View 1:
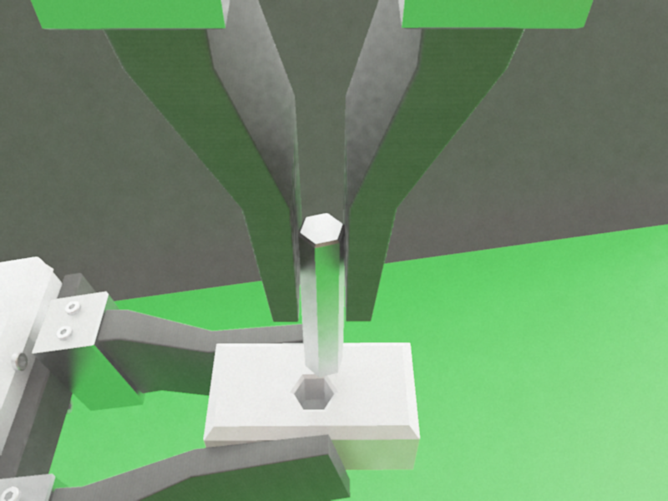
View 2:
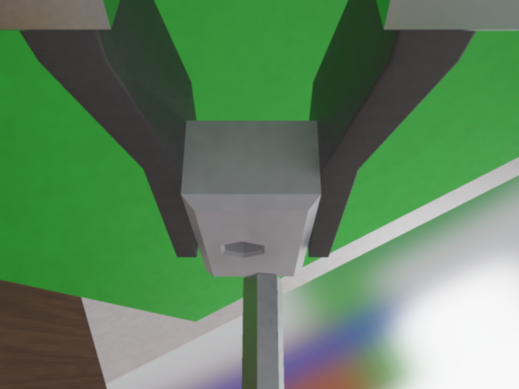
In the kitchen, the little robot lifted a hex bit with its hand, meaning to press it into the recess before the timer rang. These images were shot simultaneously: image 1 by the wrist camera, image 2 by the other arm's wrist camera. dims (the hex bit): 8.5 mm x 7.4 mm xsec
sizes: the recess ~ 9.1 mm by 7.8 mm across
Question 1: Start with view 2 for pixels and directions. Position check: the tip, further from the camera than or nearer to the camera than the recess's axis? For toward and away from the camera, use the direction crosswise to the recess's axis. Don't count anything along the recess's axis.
further
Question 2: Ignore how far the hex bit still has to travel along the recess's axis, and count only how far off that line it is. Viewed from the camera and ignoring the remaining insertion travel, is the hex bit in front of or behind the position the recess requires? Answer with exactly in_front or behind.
behind
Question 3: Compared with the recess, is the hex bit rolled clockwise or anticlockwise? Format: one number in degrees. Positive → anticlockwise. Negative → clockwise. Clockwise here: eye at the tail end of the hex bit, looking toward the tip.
+16
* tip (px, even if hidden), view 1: x=324, y=362
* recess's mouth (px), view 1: x=313, y=392
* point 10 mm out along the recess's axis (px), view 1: x=312, y=367
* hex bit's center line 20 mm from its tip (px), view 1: x=322, y=306
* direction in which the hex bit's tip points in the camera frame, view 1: [0.00, 0.67, 0.74]
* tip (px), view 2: x=262, y=277
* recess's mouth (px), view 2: x=242, y=249
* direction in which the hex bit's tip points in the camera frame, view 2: [0.00, -0.90, 0.43]
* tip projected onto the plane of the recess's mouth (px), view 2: x=262, y=253
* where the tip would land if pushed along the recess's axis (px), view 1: x=324, y=375
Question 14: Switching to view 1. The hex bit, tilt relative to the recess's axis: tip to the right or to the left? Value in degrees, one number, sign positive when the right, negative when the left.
0
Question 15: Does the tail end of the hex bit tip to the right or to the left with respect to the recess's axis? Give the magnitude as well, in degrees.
0°
